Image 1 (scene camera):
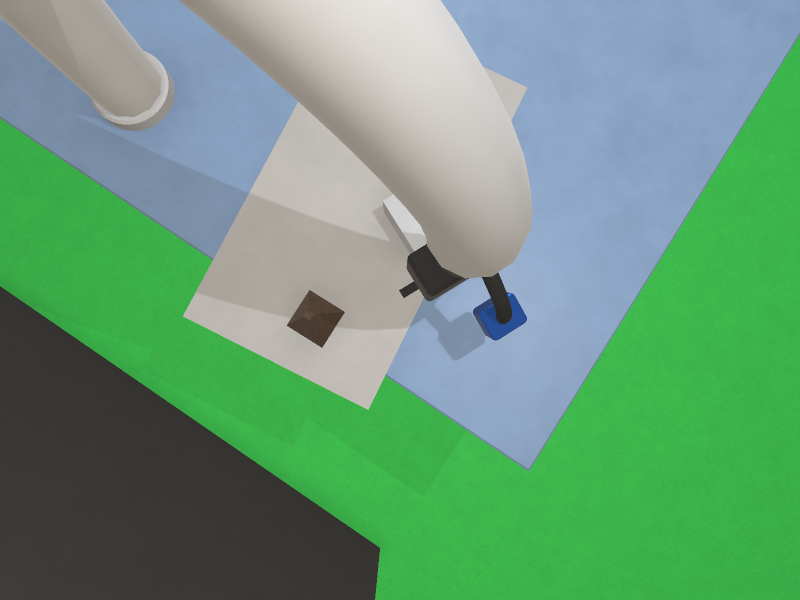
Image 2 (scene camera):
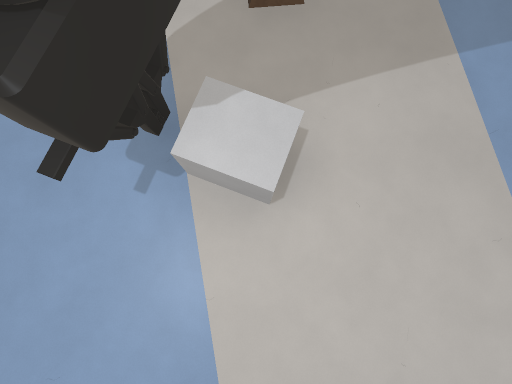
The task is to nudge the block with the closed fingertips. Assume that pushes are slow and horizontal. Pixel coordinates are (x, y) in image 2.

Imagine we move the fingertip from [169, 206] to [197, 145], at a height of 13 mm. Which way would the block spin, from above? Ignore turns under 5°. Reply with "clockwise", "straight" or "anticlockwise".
clockwise
